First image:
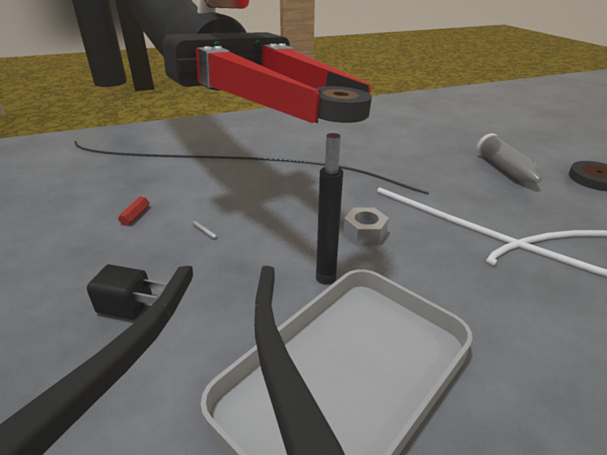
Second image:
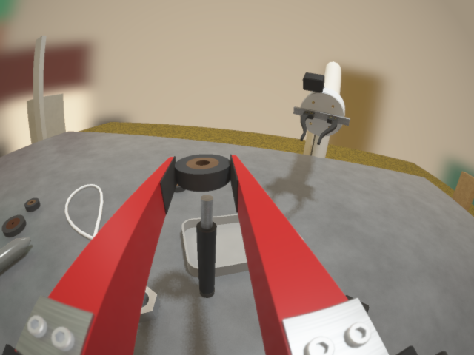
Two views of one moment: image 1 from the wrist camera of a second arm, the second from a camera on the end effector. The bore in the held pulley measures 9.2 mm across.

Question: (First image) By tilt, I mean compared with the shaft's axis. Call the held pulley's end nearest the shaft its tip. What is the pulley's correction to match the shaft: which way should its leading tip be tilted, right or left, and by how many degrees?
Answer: Right, 3.1 degrees
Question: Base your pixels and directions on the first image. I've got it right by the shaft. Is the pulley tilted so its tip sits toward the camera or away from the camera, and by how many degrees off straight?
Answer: Tip toward the camera, 3.0°
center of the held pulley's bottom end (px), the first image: (338, 113)
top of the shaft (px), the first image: (333, 135)
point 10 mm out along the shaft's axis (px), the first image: (334, 119)
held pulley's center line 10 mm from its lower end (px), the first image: (340, 96)
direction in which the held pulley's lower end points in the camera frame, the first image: [-0.06, 0.85, 0.52]
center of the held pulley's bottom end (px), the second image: (203, 179)
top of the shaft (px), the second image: (207, 197)
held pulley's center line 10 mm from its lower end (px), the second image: (202, 164)
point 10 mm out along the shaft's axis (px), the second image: (207, 184)
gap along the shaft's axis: 13.1 mm
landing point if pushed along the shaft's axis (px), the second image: (203, 197)
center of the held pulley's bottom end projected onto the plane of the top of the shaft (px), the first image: (337, 135)
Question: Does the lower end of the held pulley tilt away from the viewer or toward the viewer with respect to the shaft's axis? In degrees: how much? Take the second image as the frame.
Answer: away, 0.1 deg
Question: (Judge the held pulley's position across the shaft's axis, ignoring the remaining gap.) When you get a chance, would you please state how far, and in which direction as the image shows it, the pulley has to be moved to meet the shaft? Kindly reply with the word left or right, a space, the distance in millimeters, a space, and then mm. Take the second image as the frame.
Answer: right 2.5 mm
